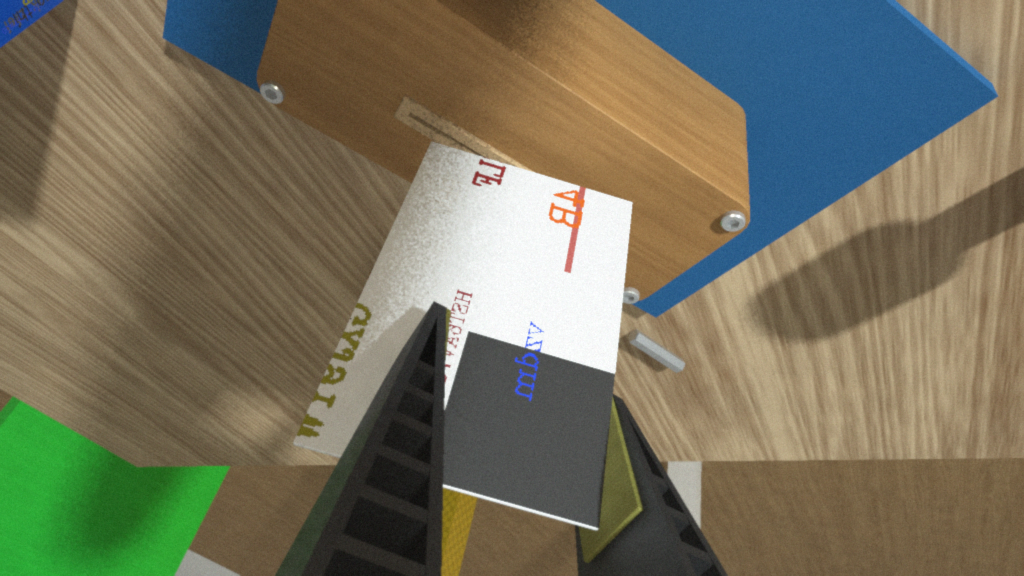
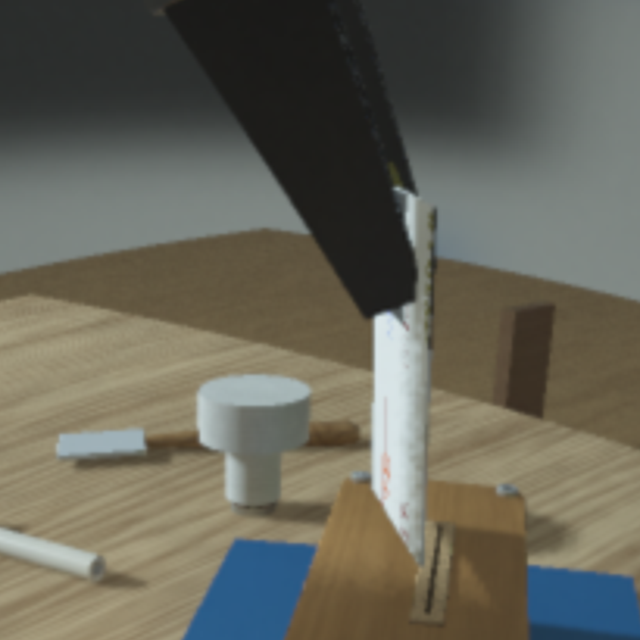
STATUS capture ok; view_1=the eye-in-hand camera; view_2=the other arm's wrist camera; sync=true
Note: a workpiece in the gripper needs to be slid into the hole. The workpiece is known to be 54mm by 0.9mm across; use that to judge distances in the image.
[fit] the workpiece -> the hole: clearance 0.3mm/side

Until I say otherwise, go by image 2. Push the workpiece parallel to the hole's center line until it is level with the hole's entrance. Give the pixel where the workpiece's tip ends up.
(394, 552)
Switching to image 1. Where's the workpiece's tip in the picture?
(532, 172)
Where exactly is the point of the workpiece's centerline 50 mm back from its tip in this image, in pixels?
(491, 323)
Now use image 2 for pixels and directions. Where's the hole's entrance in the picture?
(434, 566)
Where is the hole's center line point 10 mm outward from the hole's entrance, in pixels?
(437, 530)
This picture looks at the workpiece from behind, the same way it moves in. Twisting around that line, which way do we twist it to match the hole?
Clockwise.
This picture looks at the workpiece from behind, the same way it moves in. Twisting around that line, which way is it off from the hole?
Counterclockwise.
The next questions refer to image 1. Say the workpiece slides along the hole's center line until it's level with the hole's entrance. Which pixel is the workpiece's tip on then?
(537, 153)
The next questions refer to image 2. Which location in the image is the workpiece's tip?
(396, 524)
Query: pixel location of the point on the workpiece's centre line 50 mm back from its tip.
(400, 337)
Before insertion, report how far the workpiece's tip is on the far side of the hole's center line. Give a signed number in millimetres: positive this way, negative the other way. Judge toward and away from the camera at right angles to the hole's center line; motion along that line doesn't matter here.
6.8
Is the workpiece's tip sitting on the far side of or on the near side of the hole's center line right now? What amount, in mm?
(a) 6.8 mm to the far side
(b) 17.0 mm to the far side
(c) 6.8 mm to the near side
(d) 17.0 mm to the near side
a
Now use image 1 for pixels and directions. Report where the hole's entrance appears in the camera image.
(497, 166)
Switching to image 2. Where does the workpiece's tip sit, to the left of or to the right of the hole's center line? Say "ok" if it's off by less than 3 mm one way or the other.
left
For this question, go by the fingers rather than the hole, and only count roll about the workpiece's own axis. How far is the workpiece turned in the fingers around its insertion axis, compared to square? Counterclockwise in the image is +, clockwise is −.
18°
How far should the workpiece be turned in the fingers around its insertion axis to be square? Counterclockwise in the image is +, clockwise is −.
-18°
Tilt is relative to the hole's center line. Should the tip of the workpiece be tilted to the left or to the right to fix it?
The tip should be tilted to the left.
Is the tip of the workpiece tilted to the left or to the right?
The tip is tilted to the right.
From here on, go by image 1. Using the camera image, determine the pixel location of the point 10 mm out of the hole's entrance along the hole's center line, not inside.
(489, 190)
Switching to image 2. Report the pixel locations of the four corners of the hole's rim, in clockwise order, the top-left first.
(437, 526), (443, 526), (431, 612), (424, 612)
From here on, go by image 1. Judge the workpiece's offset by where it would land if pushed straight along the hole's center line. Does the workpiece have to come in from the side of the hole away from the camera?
No
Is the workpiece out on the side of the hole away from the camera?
No
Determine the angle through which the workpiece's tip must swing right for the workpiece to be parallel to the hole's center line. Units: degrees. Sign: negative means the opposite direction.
0
